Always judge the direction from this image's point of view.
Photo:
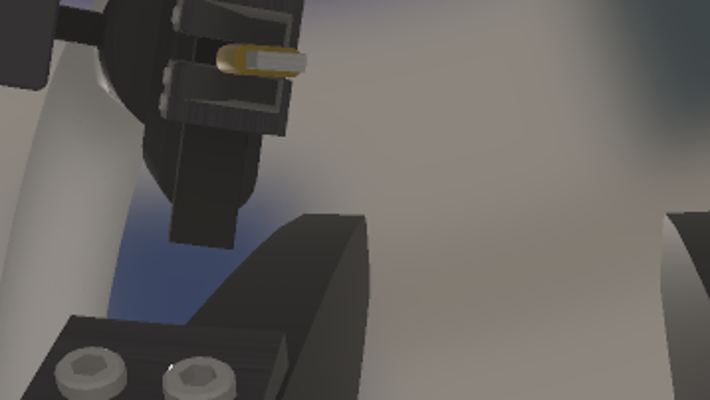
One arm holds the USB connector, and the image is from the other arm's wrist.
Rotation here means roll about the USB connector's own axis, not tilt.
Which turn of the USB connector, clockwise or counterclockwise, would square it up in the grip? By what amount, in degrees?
4.7 degrees clockwise
